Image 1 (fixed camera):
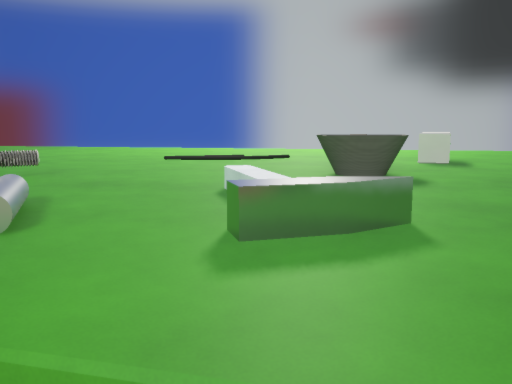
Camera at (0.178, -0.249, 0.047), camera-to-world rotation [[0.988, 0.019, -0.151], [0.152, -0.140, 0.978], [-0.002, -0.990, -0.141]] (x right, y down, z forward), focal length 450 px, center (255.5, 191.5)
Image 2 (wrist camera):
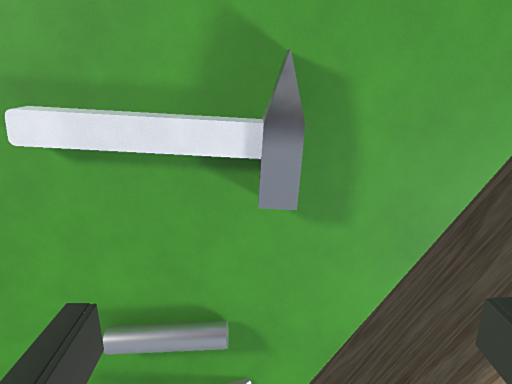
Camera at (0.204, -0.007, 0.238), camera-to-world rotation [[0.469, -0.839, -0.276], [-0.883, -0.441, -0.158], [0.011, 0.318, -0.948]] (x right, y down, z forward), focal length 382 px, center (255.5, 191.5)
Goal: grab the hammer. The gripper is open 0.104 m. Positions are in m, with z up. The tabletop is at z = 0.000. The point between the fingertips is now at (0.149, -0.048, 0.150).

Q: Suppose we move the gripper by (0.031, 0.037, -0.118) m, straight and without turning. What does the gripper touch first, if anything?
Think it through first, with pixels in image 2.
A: Path of the gripper's tip: (290, 323) to (237, 110)
Height above the table: 0.150 m to 0.032 m
Nothing is in the way.
Answer: Nothing

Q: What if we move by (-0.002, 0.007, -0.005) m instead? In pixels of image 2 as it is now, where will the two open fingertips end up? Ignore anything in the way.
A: (83, 310) and (445, 305)
